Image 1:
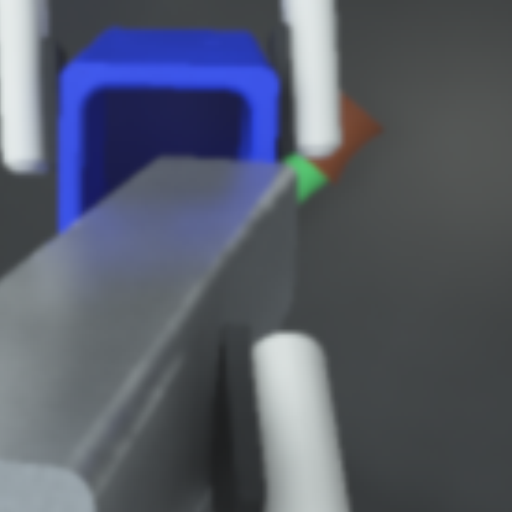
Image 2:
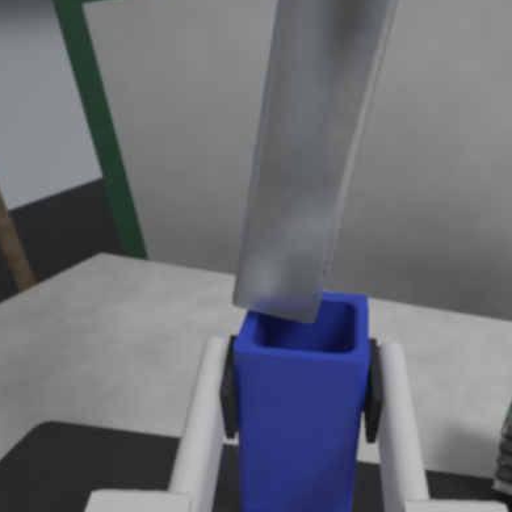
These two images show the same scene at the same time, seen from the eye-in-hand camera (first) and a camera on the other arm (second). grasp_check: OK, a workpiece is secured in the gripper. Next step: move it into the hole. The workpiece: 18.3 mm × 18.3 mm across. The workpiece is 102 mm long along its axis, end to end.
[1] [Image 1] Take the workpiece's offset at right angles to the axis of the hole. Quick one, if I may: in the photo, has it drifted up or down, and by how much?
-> Down, 7 mm
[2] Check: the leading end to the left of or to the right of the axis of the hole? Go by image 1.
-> Right
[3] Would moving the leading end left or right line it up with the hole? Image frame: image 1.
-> Left
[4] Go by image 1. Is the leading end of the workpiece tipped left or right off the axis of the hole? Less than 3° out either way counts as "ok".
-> Right
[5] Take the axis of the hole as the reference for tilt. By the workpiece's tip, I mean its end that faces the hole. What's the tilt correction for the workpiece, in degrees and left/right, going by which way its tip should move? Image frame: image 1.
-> 10° left
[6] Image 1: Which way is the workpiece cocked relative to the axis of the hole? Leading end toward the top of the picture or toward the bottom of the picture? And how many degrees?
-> 0°
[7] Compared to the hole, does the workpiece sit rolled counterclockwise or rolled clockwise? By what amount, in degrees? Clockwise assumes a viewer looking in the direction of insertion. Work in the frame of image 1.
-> 0°
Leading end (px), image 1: (221, 233)
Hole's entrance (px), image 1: (165, 172)
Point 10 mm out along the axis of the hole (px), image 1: (163, 186)
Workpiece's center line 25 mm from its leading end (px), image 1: (185, 280)
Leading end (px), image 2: (278, 294)
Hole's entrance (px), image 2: (306, 320)
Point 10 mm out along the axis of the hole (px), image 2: (308, 278)
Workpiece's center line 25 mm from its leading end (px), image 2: (300, 188)
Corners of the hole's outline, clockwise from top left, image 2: (266, 292), (356, 300), (354, 353), (248, 344)
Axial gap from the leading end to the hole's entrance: 2 mm
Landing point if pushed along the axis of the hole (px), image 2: (278, 301)
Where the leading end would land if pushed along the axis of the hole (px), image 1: (221, 230)
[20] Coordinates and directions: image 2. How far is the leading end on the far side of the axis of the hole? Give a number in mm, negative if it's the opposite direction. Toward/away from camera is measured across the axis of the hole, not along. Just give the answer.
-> 8
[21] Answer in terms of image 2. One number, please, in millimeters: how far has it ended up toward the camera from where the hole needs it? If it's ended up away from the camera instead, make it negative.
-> -8 mm
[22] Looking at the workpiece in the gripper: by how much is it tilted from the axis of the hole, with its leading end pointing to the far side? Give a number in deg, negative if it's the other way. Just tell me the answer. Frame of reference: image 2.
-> 0
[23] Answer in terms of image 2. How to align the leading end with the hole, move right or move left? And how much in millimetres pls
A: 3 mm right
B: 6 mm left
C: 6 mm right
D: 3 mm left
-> C
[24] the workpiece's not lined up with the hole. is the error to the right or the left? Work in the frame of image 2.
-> to the left
